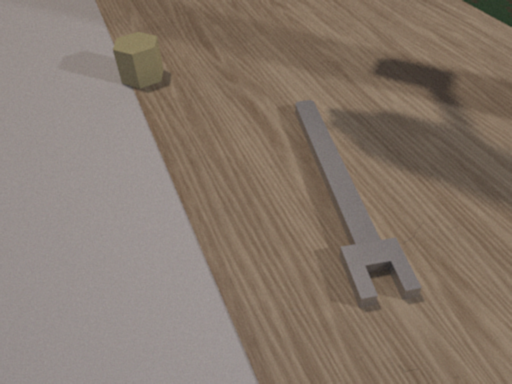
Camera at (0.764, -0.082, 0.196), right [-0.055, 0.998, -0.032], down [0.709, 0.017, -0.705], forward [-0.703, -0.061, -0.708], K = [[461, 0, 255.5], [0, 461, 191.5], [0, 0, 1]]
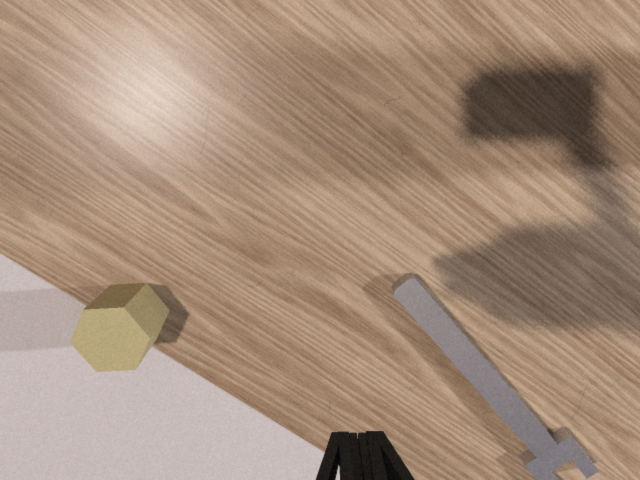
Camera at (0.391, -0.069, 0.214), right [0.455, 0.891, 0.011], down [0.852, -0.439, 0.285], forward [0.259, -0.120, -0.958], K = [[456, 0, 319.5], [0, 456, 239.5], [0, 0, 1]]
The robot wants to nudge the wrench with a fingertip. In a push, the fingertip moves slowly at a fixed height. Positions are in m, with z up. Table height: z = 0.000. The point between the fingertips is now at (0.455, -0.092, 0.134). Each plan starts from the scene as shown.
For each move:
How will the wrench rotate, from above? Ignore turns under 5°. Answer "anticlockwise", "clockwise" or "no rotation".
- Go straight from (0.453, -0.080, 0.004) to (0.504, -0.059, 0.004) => no rotation
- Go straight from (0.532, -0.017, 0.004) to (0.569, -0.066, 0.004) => anticlockwise
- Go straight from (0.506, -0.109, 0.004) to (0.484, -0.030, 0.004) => clockwise
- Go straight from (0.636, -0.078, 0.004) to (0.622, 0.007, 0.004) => anticlockwise
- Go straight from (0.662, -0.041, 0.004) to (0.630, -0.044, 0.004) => no rotation
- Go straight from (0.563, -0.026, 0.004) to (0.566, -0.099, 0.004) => anticlockwise
